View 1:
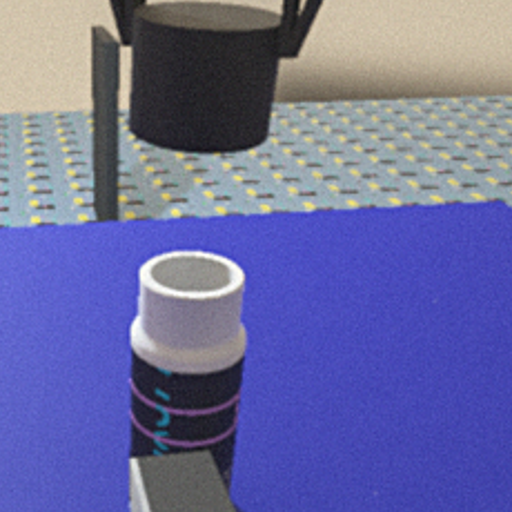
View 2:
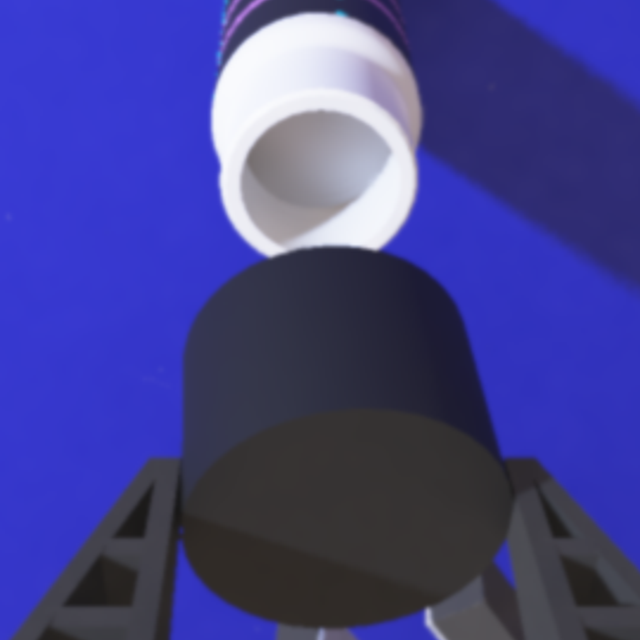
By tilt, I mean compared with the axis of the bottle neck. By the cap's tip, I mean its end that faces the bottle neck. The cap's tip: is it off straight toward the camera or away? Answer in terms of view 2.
Toward, by 3°.
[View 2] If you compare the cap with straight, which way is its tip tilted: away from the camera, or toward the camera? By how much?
Toward the camera, 3 degrees
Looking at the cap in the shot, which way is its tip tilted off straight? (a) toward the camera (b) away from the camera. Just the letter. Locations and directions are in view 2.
a
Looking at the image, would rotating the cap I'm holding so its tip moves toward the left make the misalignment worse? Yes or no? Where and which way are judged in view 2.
Yes
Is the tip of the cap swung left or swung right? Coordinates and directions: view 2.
It's swung left.
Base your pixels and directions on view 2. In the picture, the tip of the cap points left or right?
left
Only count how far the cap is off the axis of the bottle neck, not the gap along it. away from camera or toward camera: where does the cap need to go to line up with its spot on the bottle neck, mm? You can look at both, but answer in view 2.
toward camera, 2 mm
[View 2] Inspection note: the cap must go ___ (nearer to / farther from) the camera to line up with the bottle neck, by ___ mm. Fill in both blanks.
Nearer to, 2 mm
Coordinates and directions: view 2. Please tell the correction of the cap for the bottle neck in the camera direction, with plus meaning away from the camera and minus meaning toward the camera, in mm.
-2 mm
